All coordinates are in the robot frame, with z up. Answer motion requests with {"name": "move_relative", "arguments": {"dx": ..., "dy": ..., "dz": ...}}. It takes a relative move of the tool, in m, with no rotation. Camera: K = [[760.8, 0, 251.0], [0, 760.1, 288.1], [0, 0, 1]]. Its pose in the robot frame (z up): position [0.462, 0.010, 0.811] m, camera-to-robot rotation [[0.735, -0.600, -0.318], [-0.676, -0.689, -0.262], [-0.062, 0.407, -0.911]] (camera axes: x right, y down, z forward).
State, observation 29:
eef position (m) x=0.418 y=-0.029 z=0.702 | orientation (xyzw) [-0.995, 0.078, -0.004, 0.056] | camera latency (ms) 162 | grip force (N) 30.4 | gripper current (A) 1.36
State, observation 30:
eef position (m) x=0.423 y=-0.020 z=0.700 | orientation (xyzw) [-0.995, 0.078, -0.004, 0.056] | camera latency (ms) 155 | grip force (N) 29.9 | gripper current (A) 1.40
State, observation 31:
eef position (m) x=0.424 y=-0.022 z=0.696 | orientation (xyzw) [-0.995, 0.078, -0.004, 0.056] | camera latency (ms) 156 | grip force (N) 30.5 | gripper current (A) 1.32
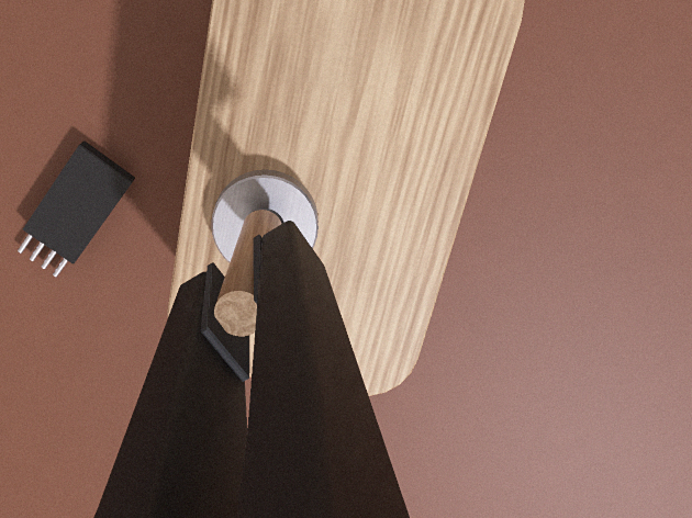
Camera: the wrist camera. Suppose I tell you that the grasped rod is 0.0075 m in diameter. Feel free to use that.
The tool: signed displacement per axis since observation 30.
x=0.001 y=-0.002 z=-0.004

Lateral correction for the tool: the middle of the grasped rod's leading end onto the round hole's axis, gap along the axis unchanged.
{"name": "move_relative", "arguments": {"dx": -0.001, "dy": -0.001, "dz": 0.000}}
